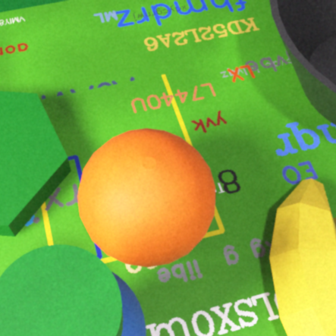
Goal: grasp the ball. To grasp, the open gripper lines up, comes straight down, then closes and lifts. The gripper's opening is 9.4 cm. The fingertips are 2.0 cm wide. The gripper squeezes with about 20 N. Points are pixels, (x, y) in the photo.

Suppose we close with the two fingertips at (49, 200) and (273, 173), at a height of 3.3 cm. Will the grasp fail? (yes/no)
no
